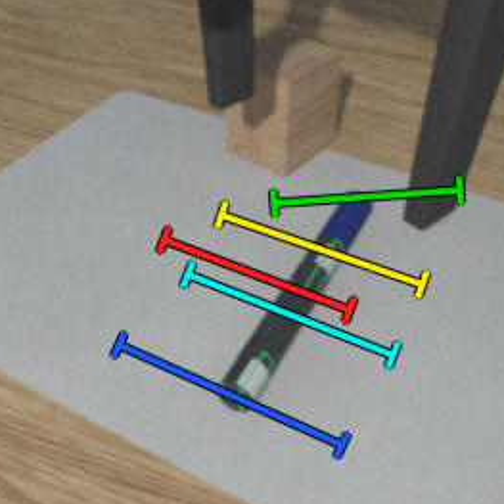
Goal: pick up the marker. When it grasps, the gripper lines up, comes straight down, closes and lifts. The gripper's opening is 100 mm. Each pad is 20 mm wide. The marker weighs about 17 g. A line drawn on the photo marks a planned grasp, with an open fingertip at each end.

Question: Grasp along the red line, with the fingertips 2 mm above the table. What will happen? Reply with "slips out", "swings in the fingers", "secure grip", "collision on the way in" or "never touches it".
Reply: secure grip
